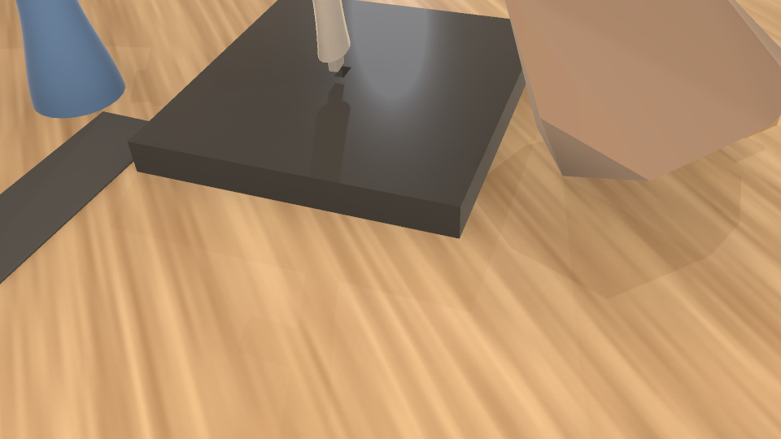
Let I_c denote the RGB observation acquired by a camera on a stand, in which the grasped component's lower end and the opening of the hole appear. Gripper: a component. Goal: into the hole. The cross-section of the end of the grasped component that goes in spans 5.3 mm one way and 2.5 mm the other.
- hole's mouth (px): (342, 71)
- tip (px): (336, 66)
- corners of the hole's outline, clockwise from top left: (341, 66), (351, 67), (343, 77), (333, 76)
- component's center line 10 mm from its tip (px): (331, 32)
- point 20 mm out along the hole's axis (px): (336, 1)
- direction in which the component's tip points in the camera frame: [0.08, 0.73, 0.68]
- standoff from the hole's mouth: 3 mm
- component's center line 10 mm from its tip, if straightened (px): (333, 32)
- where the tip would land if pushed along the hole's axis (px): (337, 76)
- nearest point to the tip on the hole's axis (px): (341, 62)
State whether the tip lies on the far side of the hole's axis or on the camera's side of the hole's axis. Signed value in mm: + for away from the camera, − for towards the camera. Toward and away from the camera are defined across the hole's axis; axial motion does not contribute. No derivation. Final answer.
-2
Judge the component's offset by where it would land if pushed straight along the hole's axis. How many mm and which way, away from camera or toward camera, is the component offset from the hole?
2 mm toward the camera.
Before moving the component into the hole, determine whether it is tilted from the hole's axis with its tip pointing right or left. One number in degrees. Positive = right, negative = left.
3
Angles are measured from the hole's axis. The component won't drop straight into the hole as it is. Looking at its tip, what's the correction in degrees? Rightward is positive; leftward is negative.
-3°
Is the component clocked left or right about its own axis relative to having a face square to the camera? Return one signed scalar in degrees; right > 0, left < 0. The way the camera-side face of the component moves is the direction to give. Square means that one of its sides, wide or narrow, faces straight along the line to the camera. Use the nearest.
-24
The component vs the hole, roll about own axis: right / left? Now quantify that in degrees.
3° right
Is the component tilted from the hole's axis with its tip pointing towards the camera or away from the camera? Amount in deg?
2° away
